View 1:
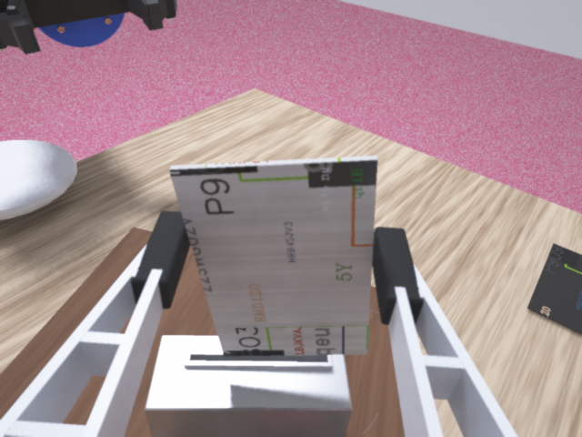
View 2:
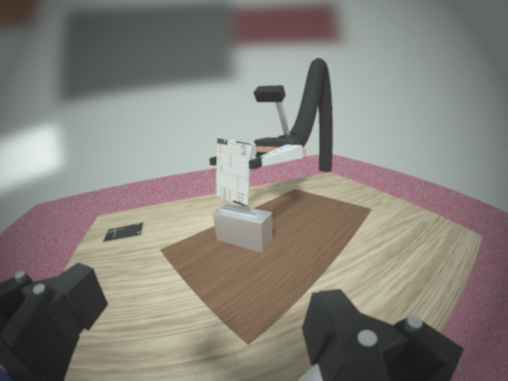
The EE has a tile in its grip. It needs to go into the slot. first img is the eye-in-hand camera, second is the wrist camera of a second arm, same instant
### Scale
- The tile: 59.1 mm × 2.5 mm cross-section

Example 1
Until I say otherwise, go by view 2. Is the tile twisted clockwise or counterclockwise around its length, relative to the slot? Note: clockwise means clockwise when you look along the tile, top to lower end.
clockwise
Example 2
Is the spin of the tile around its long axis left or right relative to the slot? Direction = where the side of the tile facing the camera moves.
left
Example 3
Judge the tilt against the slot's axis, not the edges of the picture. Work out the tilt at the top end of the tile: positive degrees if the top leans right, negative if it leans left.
+7°
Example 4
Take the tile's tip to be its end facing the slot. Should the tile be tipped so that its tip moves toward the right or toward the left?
Its tip should move toward the right.
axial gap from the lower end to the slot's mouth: 11.6 mm
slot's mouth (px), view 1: (259, 358)
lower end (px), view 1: (294, 353)
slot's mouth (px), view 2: (238, 211)
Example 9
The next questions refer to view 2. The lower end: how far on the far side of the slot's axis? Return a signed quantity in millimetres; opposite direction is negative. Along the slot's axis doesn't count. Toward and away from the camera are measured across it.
12.6
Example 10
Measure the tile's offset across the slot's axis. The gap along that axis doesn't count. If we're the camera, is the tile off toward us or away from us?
away from us
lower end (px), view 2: (231, 201)
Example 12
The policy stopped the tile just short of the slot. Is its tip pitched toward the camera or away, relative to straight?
Its tip is pitched away from the camera.
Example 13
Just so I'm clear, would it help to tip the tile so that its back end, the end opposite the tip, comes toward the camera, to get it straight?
No
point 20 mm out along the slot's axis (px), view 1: (260, 329)
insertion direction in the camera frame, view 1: [-0.07, 0.78, 0.62]
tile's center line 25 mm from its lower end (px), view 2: (231, 185)
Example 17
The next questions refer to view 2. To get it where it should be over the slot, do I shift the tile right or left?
right
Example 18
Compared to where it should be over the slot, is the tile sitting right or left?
left
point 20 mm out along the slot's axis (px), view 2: (236, 198)
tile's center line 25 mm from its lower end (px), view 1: (289, 314)
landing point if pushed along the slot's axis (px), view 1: (292, 369)
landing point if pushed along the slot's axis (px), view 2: (232, 208)
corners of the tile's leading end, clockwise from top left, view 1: (224, 351), (366, 349), (366, 354), (224, 356)
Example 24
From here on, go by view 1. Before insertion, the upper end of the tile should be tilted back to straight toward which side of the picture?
Right
